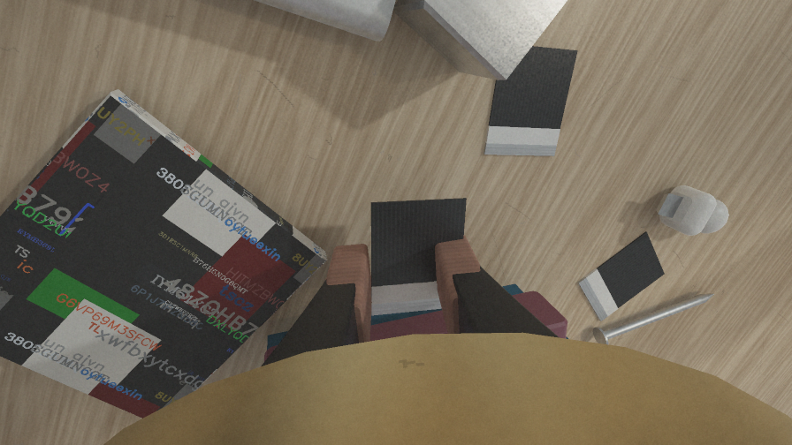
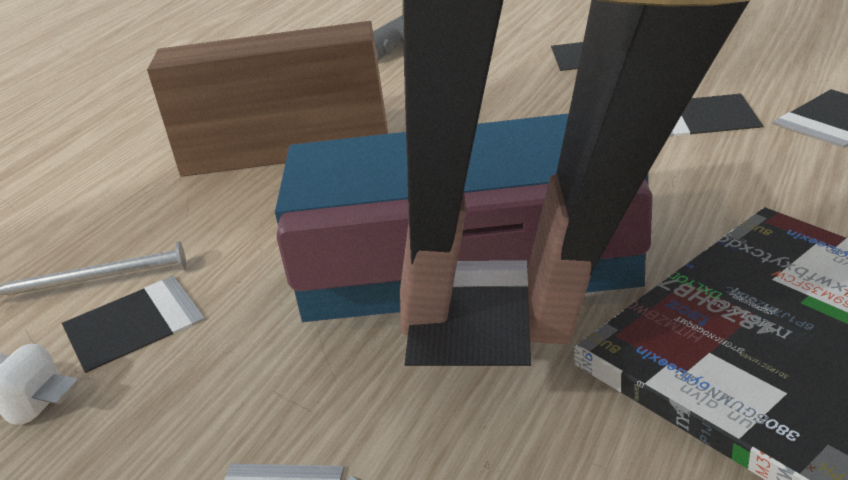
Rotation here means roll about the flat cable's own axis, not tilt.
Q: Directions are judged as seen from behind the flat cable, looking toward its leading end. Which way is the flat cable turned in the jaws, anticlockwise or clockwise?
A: anticlockwise

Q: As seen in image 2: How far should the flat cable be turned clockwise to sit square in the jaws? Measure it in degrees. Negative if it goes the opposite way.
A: 10

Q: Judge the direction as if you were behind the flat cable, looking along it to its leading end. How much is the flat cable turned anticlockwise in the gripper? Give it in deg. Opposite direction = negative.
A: 10
